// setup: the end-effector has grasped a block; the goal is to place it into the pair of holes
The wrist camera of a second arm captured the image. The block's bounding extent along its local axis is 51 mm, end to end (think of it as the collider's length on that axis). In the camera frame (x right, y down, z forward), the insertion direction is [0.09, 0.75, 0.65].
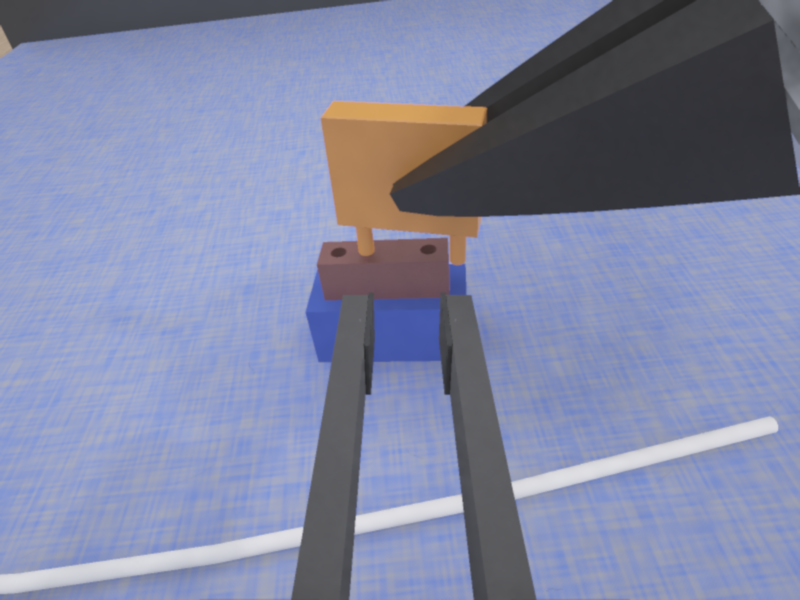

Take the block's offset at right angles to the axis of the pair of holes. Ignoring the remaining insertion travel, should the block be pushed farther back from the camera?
Yes.
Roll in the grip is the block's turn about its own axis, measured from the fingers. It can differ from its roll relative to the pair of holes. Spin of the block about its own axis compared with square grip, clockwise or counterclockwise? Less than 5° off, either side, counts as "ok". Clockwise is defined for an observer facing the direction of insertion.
ok
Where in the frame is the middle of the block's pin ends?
(411, 256)
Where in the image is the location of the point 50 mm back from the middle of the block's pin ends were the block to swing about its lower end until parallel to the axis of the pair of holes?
(397, 112)
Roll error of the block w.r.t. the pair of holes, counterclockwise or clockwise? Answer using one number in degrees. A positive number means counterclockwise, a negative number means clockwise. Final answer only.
-10
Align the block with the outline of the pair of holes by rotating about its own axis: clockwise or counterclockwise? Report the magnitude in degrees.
Counterclockwise, 10°
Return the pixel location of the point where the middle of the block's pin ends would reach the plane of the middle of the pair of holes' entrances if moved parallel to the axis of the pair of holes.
(411, 258)
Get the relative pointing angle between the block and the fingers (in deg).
64°
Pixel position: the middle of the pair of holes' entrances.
(383, 250)
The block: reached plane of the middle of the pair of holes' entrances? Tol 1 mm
Yes
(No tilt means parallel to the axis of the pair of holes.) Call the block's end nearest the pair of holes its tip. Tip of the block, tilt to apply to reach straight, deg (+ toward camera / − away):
2°
